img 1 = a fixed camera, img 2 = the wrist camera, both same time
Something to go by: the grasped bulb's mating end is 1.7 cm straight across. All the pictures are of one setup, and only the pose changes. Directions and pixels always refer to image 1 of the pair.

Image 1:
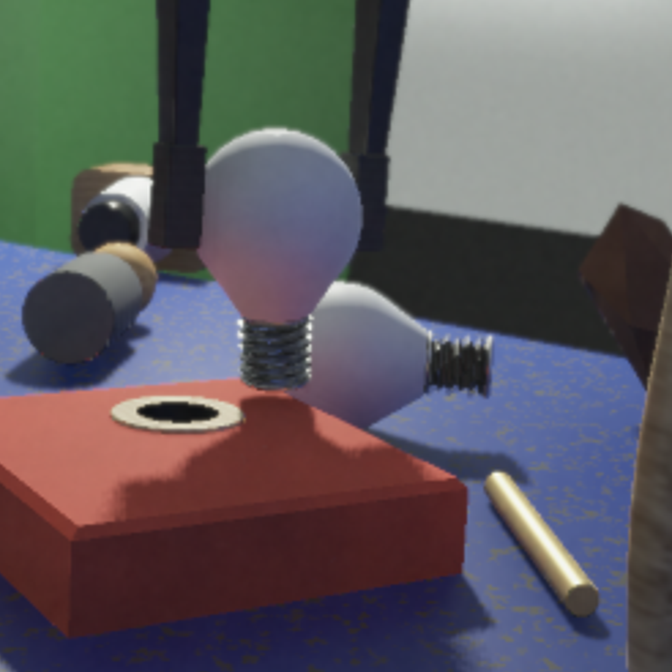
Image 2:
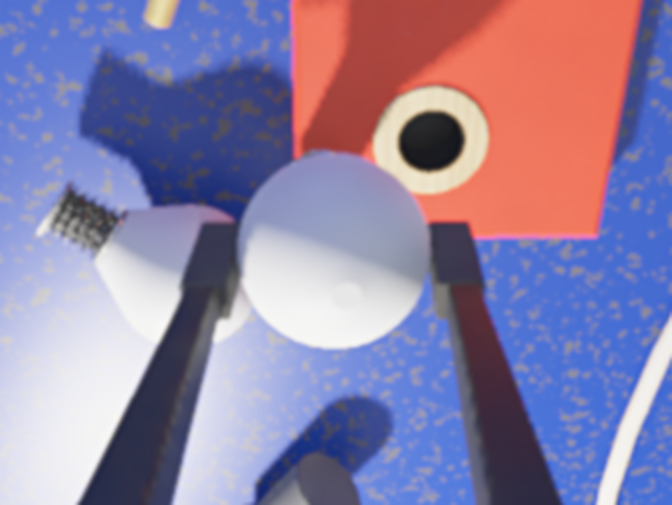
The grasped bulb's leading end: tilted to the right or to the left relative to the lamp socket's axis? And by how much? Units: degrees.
3 degrees right

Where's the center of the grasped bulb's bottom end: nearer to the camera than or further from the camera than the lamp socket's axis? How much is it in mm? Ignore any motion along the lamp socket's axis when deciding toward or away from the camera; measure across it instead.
21.3 mm further

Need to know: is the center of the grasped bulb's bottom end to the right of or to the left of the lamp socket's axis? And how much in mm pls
21.3 mm right
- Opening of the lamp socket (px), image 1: (178, 412)
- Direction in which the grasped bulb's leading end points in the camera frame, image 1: [-0.03, 0.96, 0.28]

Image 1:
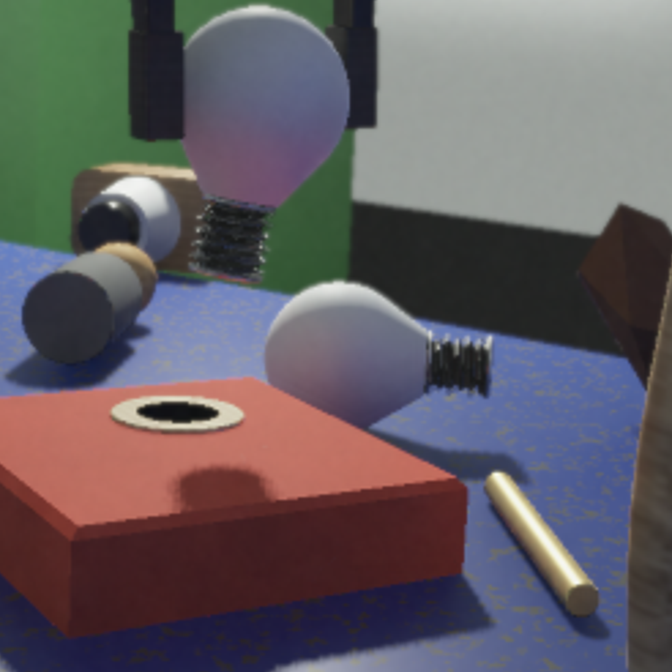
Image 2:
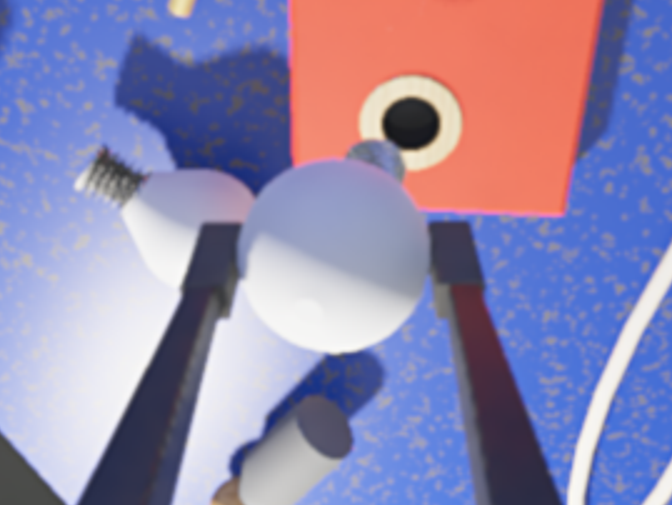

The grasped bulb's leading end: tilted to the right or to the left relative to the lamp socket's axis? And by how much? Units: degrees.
9 degrees left

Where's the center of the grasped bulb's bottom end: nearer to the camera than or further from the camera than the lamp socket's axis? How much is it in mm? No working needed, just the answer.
2.7 mm further

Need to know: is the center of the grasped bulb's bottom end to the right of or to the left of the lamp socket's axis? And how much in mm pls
8.9 mm right
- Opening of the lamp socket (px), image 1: (178, 412)
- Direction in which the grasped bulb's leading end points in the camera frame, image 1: [-0.20, 0.98, 0.06]

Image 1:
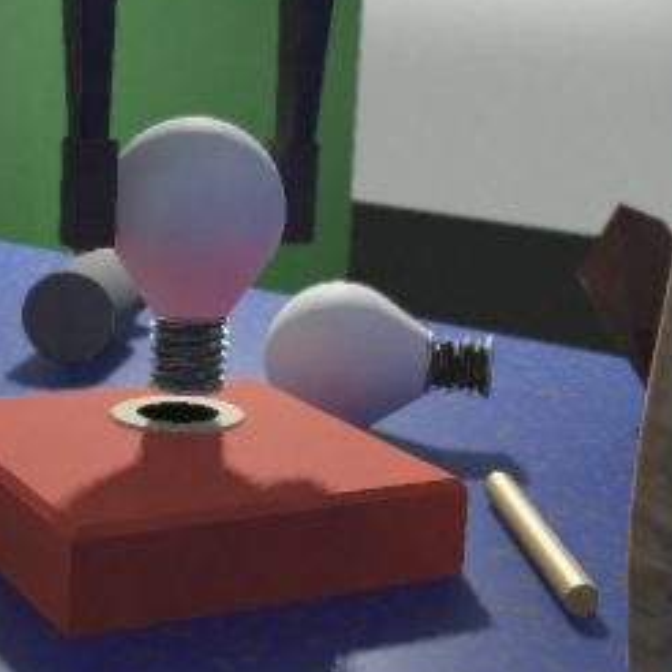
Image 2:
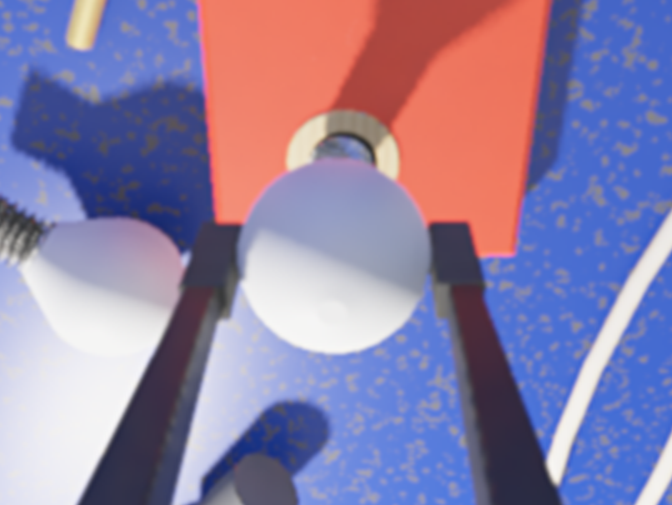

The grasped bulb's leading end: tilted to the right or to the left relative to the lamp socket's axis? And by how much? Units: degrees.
0 degrees

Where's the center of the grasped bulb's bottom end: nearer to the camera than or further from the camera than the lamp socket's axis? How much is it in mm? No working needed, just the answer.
1.4 mm nearer

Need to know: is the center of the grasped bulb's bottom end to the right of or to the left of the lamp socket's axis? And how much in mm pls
1.7 mm right
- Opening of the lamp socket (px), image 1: (178, 412)
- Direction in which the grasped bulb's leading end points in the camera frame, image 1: [-0.06, 0.99, 0.14]
